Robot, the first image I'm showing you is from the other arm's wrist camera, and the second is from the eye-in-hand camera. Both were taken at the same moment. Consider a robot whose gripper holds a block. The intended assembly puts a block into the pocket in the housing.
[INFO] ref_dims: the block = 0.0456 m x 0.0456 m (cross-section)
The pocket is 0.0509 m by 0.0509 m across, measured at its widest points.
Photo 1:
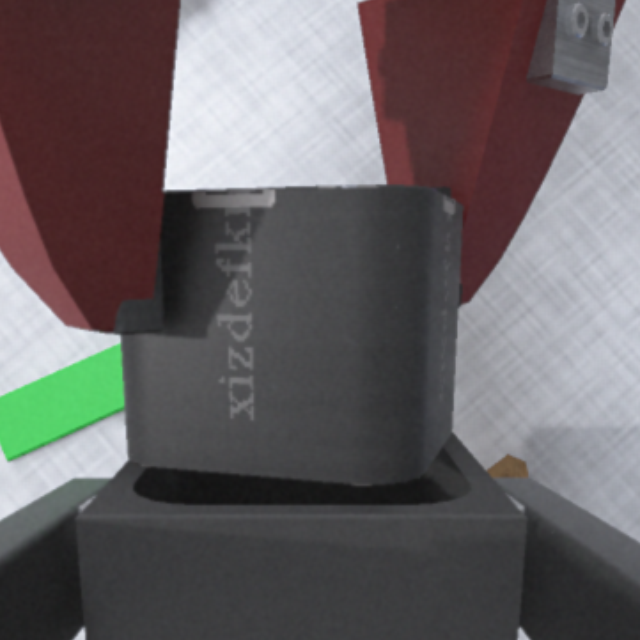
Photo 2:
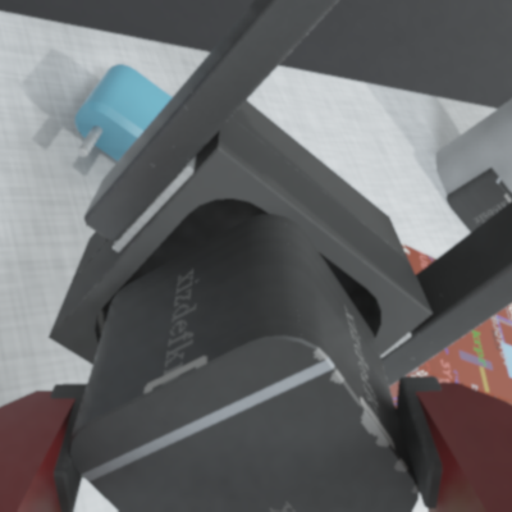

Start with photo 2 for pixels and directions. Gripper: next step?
Twist the block 18° counterclockwise, as seen from its rear end. Then push it straight in.
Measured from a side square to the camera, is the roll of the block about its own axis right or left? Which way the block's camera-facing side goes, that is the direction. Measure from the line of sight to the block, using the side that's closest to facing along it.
Left
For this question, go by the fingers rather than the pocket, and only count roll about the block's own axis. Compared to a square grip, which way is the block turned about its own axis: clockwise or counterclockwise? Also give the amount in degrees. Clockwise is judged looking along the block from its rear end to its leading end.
Counterclockwise, 31°
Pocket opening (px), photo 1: [302, 460]
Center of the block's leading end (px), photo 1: [301, 442]
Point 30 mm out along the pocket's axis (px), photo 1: [302, 277]
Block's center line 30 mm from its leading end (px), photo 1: [301, 253]
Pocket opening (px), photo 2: [237, 326]
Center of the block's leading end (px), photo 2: [244, 330]
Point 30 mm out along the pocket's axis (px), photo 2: [236, 431]
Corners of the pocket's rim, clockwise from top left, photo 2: [221, 177], [403, 316], [249, 446], [75, 336]
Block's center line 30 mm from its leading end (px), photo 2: [246, 440]
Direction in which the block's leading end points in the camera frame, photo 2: [0.02, -0.45, 0.89]
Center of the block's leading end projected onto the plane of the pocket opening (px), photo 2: [244, 320]
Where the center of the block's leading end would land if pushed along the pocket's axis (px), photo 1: [301, 463]
